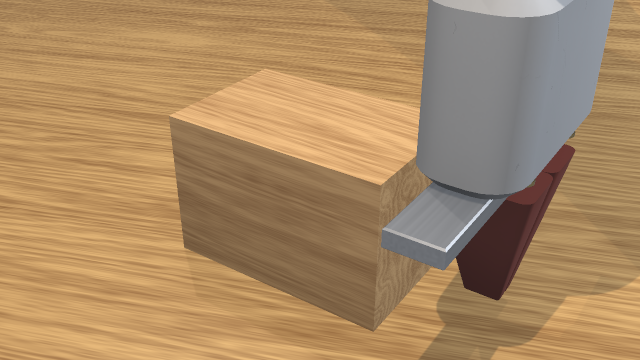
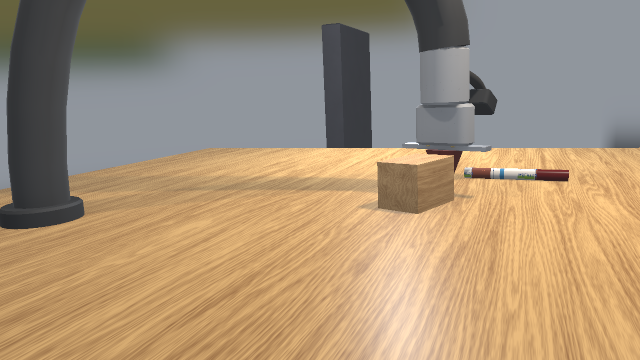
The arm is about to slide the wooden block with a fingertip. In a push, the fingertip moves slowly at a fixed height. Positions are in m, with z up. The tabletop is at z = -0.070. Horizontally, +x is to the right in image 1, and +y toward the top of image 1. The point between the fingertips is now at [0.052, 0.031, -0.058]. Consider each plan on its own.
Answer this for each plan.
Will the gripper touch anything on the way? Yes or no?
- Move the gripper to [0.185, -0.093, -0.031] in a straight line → No
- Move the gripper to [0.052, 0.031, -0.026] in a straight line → No
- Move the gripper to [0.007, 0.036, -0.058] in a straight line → Yes
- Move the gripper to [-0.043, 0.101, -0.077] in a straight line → Yes
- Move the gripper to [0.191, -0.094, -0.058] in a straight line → Yes
